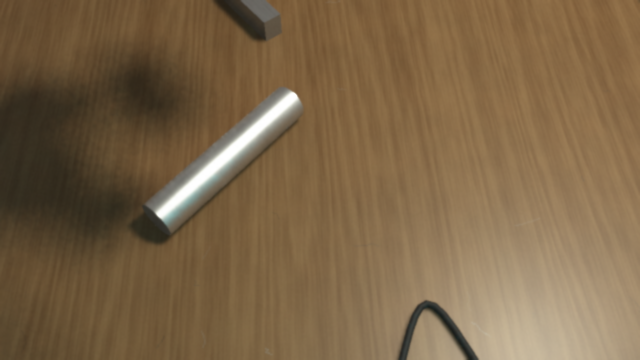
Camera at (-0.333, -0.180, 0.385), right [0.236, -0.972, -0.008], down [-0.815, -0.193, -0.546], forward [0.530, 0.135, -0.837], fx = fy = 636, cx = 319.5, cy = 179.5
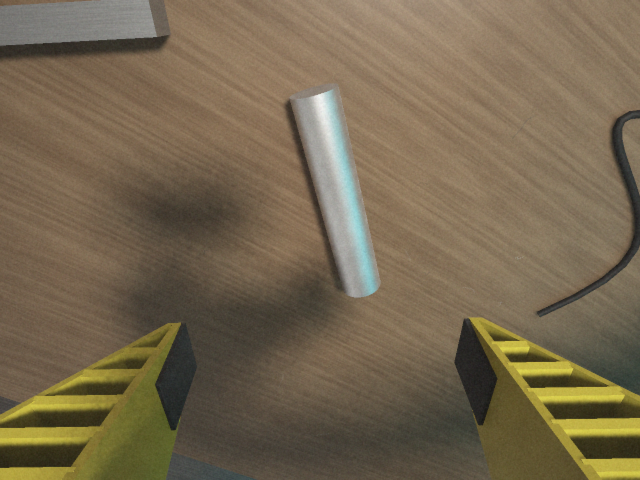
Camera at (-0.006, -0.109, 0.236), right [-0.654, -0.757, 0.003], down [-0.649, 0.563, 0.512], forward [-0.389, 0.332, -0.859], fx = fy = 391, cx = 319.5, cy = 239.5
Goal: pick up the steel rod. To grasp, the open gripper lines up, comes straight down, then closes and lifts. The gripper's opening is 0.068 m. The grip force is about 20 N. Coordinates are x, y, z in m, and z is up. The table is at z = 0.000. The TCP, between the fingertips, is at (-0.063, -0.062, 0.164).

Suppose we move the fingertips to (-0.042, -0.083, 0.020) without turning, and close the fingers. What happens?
It slips out of the fingers as they lift.

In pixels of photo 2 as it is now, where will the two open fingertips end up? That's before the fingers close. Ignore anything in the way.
(261, 104) and (389, 101)
